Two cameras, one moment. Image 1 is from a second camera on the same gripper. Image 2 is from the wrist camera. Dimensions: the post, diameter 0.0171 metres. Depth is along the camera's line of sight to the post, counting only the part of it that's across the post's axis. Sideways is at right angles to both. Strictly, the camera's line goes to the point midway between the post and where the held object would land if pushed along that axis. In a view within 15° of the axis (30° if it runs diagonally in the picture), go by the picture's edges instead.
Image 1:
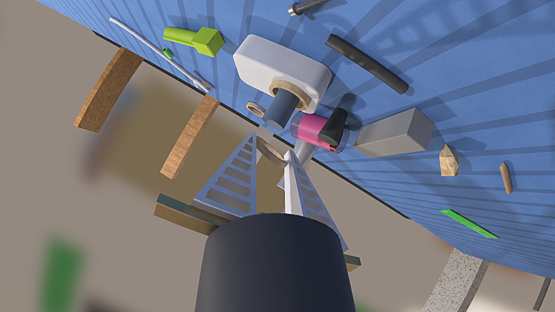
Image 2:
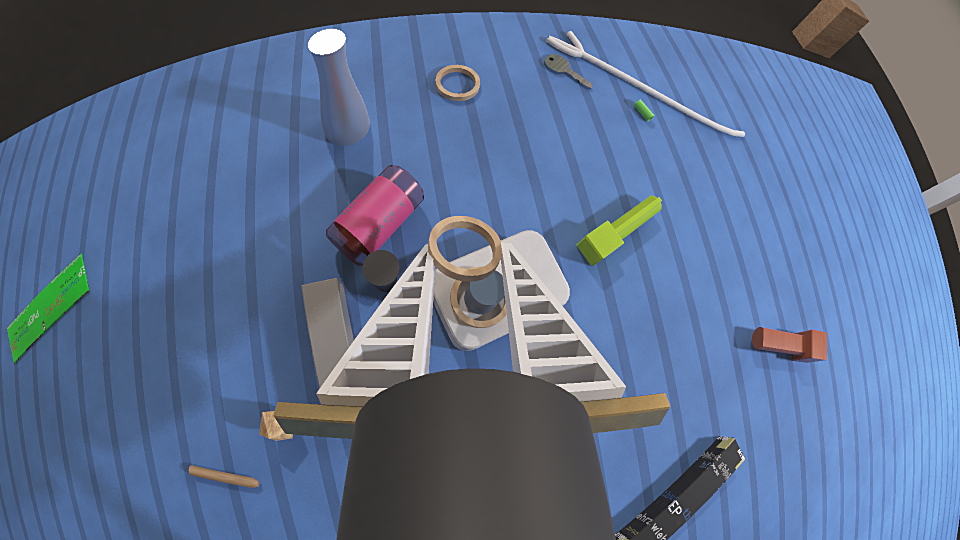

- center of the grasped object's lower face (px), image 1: (271, 149)
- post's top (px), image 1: (272, 124)
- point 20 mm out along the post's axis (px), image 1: (258, 148)
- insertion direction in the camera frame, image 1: [0.48, -0.86, 0.14]
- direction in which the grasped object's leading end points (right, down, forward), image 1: [0.66, -0.74, -0.13]
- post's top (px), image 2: (488, 286)
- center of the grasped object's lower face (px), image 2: (464, 250)
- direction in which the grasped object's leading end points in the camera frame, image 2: [-0.23, 0.55, 0.80]
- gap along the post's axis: 13.3 mm
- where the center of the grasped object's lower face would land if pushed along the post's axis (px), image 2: (461, 259)
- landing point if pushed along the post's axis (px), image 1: (280, 134)

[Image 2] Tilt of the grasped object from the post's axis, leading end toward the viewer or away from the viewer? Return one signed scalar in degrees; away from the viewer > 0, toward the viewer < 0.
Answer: -19.8

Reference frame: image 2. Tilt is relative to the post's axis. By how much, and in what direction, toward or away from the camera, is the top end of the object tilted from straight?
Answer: 19.8° away from the camera

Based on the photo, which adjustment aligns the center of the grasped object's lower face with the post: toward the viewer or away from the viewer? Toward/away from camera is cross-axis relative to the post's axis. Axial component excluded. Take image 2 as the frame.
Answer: toward

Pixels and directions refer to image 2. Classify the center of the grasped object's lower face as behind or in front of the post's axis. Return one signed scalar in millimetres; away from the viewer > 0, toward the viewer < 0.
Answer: +5.8

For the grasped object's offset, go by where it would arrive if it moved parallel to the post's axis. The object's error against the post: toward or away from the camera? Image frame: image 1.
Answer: Away

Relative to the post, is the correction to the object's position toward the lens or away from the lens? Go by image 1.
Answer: Toward the lens

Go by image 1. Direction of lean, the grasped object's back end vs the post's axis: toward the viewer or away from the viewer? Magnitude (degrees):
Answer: 16.6° away

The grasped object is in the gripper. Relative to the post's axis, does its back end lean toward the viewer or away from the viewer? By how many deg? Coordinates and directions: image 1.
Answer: 16.6° away
